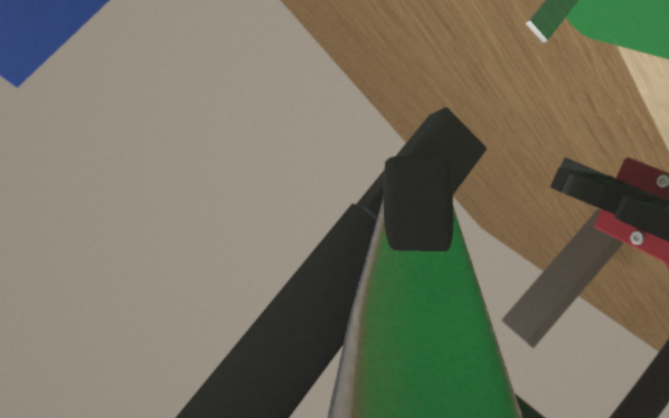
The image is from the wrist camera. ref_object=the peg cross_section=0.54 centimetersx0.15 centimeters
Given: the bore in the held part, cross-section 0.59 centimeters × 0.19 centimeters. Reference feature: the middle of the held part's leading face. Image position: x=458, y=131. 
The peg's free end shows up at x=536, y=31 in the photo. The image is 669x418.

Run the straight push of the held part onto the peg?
Yes. It's lined up and straight, so guide it straight on.
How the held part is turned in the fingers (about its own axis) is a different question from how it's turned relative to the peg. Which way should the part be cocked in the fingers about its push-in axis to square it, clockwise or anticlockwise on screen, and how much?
anticlockwise, 26°
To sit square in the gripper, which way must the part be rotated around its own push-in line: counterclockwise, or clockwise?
It must be rotated counterclockwise, by 26 degrees.
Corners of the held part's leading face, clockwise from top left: x=428, y=114, x=447, y=105, x=488, y=148, x=468, y=154
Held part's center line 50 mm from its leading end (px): x=276, y=363
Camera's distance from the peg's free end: 13.1 cm
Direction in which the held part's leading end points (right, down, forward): [0.57, -0.71, 0.40]
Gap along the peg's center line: 28.6 mm
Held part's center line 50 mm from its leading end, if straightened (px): x=276, y=363
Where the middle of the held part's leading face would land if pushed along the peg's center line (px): x=536, y=31
